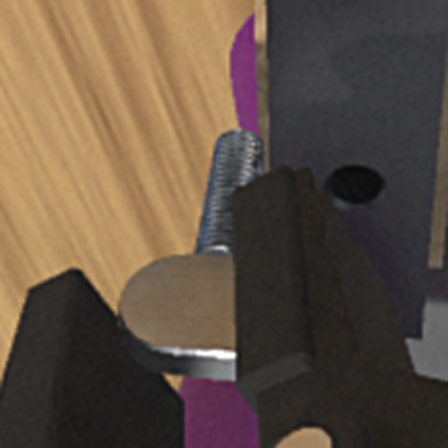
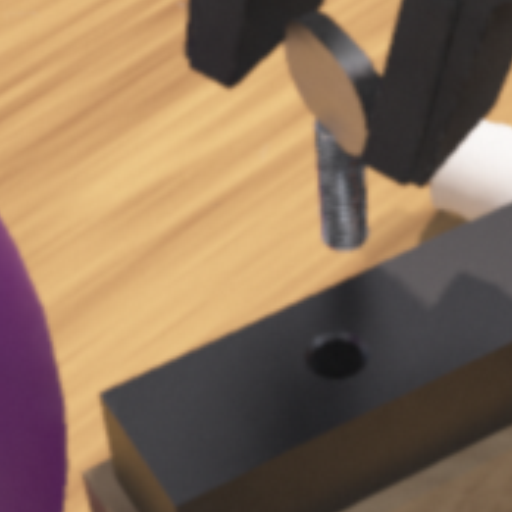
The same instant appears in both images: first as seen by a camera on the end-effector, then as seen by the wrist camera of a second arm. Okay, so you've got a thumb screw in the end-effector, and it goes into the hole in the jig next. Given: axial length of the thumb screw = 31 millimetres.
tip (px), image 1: [240, 147]
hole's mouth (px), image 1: [355, 188]
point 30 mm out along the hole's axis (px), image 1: [345, 392]
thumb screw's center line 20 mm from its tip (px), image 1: [219, 277]
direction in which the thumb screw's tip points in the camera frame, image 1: [0.12, -0.63, 0.77]
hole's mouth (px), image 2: [337, 355]
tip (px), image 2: [345, 236]
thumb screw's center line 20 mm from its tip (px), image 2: [338, 113]
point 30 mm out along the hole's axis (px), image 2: [325, 171]
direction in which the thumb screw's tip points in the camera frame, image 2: [0.03, 0.70, 0.71]
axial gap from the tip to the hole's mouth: 3.9 mm
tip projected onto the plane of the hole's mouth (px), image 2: [346, 258]
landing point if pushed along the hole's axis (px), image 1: [243, 125]
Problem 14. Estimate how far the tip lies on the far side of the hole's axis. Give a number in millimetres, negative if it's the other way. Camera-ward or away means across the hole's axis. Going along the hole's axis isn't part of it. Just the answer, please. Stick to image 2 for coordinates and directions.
15.7
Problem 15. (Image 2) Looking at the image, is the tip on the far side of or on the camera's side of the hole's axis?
far side
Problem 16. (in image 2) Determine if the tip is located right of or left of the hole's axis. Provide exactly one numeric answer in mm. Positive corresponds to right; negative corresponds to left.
1.8
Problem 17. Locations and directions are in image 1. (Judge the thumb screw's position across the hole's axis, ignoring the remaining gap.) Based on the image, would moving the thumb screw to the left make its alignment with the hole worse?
Yes
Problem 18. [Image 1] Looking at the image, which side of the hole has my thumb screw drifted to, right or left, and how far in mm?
Left, 13.7 mm
